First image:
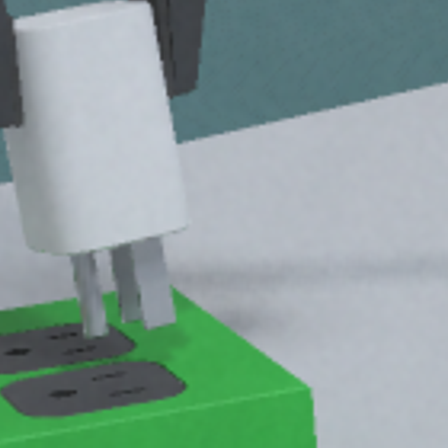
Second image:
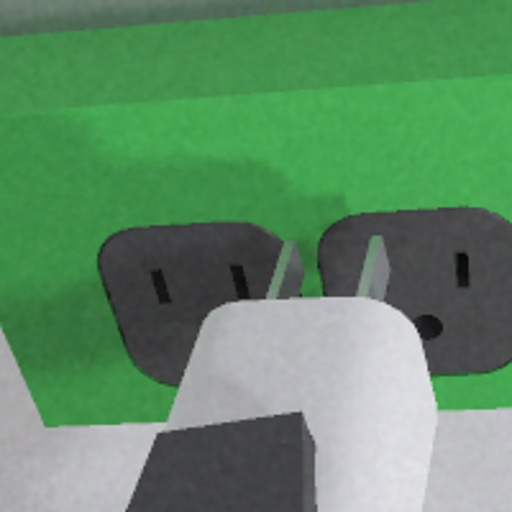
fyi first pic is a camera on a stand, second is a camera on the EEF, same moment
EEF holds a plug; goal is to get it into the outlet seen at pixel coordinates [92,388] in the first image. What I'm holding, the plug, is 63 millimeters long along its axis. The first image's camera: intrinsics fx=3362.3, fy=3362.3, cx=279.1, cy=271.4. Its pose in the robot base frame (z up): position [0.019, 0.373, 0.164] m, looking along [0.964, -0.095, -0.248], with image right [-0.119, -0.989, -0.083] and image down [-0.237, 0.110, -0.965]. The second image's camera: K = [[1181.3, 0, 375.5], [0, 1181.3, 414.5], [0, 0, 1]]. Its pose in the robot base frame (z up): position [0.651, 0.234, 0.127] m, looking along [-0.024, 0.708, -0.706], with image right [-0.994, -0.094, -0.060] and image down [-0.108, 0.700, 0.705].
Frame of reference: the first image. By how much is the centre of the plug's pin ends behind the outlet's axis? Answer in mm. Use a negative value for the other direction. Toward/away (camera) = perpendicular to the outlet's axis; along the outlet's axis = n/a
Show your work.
The first image: leading end at [125, 329], outlet at [92, 388]
The second image: leading end at [345, 280], outlet at [423, 298]
Let g be the gap along the axis, d the offset away from the first image's camera, and s the offset to the right in the first image
s ≈ 7.4 mm
In the first image it looks 10.7 mm out along the axis: 0.96 g + 0.28 d = 10.7
In the second image it looks -11.3 mm across the axis (right is positive): -0.99 d + 0.13 s = -11.3
Solving: g = 7.5 mm, d = 12.4 mm
=> 12.4
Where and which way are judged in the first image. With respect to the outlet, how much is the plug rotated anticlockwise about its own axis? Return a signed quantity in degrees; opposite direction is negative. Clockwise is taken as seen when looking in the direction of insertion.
5
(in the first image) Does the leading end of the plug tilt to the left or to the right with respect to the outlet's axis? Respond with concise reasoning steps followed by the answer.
Leading end at [125, 329]
50 mm back along its center line: [78, 78]
If it were straight, that would be at [100, 79]
The difference has a component of 21.7 px to the left
At about 5.21 px/mm, that's 21.7 / 5.21 = 4.2 mm
Its back end leans asin(4.2 / 50) = 5° that way, so its leading end points to the right
=> right
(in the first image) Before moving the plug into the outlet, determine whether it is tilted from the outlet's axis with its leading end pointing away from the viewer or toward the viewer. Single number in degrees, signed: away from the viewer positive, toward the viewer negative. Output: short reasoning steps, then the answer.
If it were straight, the plug would be seen about 75° from end-on
It's seen about 80° from end-on
Its back end leans 80 - 75 = 5° away from the viewer, so its leading end points toward the viewer
=> -5
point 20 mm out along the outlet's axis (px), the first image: [82, 288]
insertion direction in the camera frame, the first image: [0.08, 0.97, 0.25]
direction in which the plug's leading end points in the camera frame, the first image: [0.17, 0.97, 0.16]
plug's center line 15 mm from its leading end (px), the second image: [326, 354]
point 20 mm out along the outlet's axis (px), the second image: [418, 387]
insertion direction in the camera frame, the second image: [0.06, -0.71, 0.71]
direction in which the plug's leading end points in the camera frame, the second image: [0.16, -0.75, 0.65]
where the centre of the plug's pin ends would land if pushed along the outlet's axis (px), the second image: [349, 248]
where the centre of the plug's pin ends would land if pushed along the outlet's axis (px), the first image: [128, 367]
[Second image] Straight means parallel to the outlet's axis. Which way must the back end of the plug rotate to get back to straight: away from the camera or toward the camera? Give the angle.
Toward the camera, 4°
